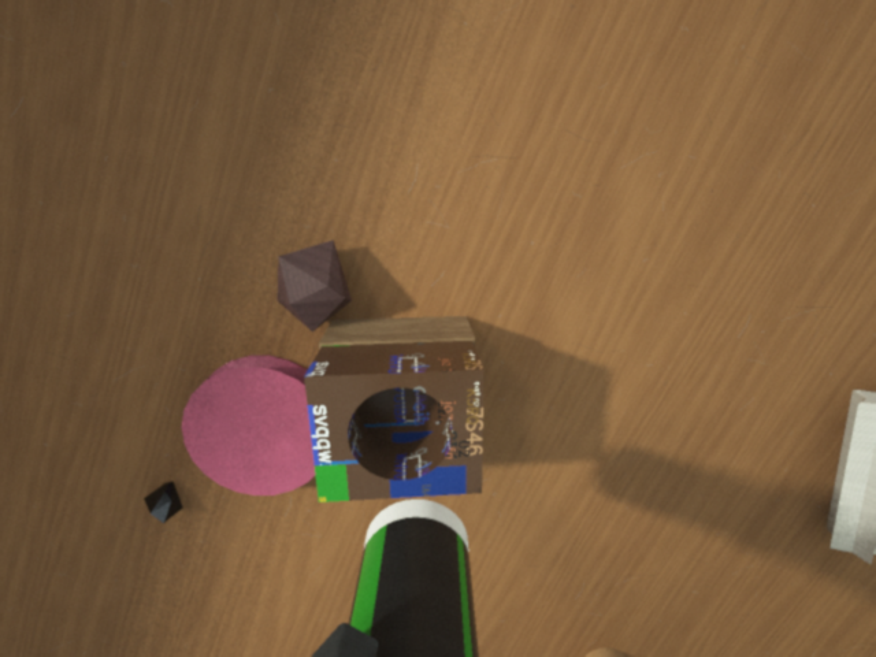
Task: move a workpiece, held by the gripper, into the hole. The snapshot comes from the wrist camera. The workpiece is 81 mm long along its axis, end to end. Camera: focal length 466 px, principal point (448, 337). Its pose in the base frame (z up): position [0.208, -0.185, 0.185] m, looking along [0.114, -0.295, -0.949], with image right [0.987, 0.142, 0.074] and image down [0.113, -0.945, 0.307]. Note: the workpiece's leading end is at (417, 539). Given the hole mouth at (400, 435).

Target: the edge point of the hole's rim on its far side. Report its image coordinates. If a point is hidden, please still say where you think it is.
(400, 480)
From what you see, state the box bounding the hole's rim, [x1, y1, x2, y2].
[347, 387, 452, 480]
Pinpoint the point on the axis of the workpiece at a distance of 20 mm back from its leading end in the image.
(414, 588)
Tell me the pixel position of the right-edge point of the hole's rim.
(452, 435)
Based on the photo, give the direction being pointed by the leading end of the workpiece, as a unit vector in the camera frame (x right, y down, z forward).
[-0.03, -0.28, 0.96]
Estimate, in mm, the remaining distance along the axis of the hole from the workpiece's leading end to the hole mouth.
31.7 mm
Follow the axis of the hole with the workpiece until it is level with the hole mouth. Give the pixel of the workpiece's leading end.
(416, 479)
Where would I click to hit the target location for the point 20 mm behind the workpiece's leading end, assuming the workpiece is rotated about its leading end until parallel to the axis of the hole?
(417, 590)
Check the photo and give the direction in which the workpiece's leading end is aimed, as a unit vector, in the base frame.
[0.05, -0.03, -1.00]
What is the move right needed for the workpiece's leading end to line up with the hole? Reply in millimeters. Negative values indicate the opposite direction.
-6.2
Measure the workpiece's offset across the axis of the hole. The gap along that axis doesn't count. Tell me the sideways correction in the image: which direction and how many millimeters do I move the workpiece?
Left, 6.2 mm
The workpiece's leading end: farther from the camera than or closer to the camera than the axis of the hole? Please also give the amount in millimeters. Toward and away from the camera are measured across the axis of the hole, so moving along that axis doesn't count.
19.2 mm farther
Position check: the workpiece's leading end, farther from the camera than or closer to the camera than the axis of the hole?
farther
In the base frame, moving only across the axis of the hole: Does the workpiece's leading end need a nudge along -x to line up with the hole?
yes
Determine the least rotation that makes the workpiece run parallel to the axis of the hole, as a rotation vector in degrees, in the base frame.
[2, 3, 0]
